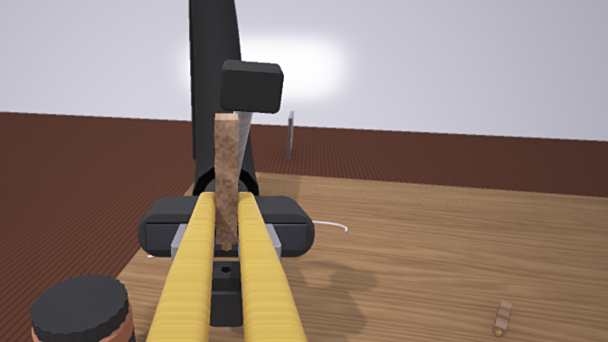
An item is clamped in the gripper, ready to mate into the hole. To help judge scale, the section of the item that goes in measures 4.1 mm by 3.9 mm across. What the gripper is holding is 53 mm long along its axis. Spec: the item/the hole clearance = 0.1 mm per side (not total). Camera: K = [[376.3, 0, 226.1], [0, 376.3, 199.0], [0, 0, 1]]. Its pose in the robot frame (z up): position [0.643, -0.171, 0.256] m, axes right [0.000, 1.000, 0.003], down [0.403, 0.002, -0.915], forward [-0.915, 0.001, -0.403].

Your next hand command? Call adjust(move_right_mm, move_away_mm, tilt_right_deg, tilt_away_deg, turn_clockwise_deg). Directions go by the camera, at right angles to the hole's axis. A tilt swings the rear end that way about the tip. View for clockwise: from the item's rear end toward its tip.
adjust(-0.2, -4.3, 0, 1, 0)
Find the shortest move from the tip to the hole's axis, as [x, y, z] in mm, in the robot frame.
[4.3, -0.2, -0.2]
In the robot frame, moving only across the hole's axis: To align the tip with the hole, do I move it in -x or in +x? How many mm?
4.3 mm +x
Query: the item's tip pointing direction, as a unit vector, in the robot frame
[-0.05, 0.00, -1.00]
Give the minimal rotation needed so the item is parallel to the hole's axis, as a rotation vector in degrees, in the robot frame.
[0, -1, 0]
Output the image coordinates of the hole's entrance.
[226, 269]
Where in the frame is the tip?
[226, 248]
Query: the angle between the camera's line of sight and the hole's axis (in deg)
54
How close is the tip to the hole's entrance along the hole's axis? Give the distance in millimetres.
7.2 mm
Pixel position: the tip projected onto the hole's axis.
[226, 254]
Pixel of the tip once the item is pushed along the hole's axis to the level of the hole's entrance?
[226, 263]
